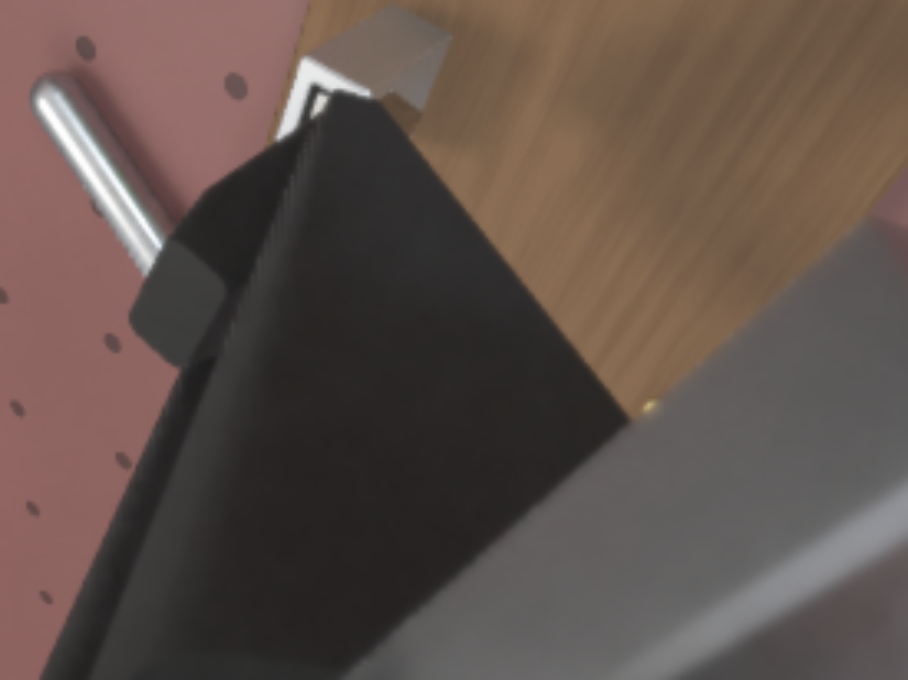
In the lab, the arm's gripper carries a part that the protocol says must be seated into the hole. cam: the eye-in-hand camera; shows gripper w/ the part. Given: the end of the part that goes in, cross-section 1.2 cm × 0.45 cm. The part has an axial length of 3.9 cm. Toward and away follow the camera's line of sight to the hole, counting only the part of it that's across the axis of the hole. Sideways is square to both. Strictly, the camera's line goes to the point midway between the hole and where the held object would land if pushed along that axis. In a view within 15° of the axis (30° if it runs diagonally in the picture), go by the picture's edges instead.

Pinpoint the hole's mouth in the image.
(315,133)
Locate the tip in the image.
(384,139)
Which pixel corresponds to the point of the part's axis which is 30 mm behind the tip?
(233,259)
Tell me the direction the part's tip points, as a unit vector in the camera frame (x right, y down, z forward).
[0.54, -0.39, 0.74]
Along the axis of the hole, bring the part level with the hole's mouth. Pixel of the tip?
(402,125)
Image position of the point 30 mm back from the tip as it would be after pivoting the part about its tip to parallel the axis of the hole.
(233,260)
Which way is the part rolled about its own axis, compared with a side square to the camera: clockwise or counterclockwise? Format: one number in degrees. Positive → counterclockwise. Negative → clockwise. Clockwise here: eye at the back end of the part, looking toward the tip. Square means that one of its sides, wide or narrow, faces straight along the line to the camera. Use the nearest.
15.9
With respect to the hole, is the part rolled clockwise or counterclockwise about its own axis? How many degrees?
clockwise, 9.2 deg
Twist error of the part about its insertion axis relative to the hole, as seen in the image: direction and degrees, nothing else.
clockwise 9.2°
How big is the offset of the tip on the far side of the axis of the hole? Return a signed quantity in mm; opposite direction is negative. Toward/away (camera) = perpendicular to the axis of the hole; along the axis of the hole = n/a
-11.0
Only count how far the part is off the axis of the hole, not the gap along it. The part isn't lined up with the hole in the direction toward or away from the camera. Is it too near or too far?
Too near
